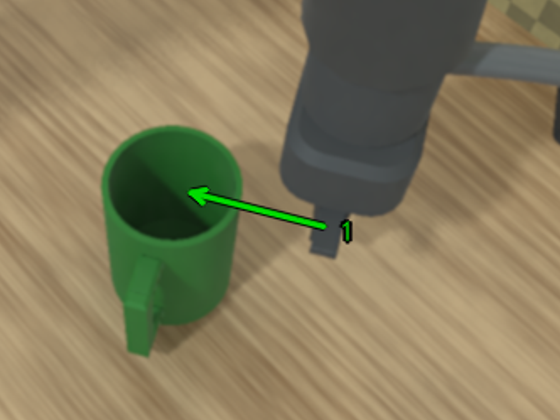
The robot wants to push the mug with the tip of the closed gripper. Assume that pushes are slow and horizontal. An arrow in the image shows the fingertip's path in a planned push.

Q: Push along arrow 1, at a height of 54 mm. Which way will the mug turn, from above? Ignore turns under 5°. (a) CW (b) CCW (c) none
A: b
